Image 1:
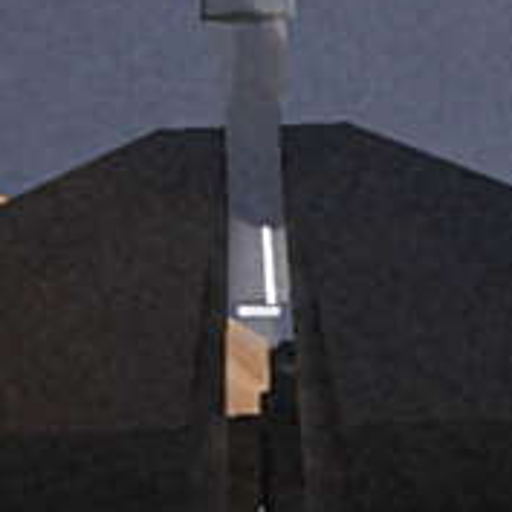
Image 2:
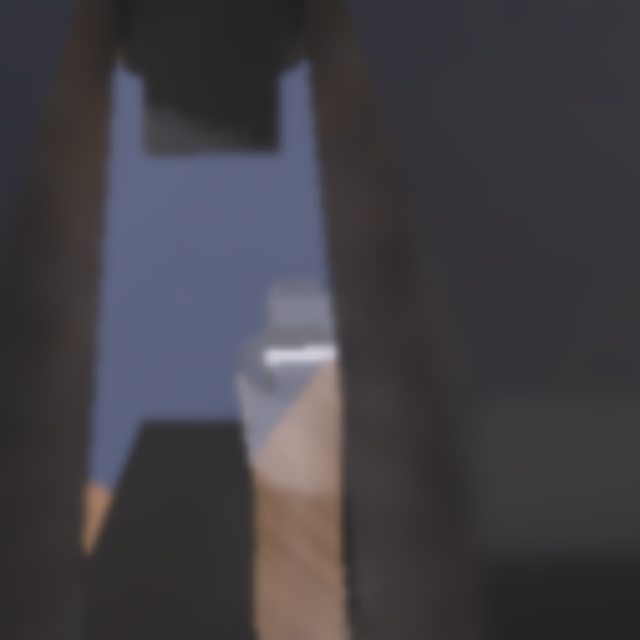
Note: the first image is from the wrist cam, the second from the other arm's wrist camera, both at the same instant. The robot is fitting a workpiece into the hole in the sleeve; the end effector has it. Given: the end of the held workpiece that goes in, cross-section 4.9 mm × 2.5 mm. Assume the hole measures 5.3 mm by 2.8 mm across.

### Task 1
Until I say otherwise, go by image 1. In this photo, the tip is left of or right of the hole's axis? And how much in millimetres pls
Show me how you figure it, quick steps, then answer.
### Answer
Tip at (260, 344), hole at (305, 351)
Gap along the axis ≈ 6.1 mm
Pushed straight in, it lands at (262, 390)
Its miss has a component of 44.0 px left
Scale that way ≈ 7.84 px/mm
Offset = 44.0 / 7.84 = 5.6 mm
=> 5.6 mm left
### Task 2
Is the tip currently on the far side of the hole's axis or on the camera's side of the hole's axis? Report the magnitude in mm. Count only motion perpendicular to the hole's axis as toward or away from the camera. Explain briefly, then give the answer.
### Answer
Image 1: tip at (260, 344), hole at (305, 351)
Image 2: tip at (299, 288), hole at (212, 124)
Let g be the gap along the axis, d the offset away from image 1's camera, and s the offset to the right in image 1
s ≈ -5.6 mm
In image 1 it looks 0.8 mm out along the axis: 0.9 g + 0.43 d + 0.01 s = 0.8
In image 2 it looks 11.3 mm out along the axis: 0.79 g - 0.61 d + 0.01 s = 11.3
Solving: g = 6.1 mm, d = -10.7 mm
=> 10.7 mm to the camera's side
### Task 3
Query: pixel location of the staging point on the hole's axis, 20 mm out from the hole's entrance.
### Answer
(300, 207)
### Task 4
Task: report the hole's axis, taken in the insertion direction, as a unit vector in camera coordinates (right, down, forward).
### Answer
[0.04, 0.97, 0.23]
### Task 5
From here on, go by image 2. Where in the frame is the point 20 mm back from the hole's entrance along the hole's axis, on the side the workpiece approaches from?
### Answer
(216, 334)
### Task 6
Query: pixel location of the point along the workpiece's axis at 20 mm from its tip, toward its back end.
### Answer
(298, 496)
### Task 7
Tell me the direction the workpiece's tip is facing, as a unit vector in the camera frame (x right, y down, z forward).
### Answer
[-0.04, -0.87, -0.49]
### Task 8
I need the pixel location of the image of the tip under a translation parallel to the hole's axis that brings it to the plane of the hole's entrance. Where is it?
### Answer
(299, 219)
